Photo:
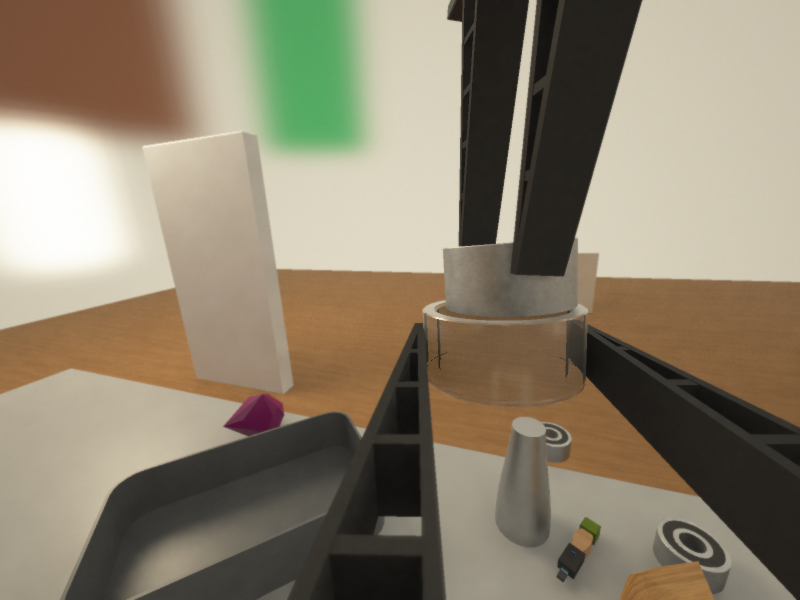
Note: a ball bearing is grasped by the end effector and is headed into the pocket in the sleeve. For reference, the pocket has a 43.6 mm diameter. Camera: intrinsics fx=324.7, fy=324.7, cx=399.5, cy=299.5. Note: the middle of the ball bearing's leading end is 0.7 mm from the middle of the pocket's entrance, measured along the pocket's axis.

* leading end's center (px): (507, 303)
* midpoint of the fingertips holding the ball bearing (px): (500, 265)
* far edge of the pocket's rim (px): (499, 297)
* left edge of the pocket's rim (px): (437, 306)
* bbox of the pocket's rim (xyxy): [436, 297, 569, 319]
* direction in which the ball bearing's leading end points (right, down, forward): [0.08, 0.99, 0.15]
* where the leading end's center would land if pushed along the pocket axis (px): (507, 305)
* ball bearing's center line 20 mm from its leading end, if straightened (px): (507, 246)
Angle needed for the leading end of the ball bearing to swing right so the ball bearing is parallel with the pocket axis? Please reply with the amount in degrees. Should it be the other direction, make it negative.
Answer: -1
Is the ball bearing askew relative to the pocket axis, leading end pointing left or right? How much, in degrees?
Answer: right, 1°
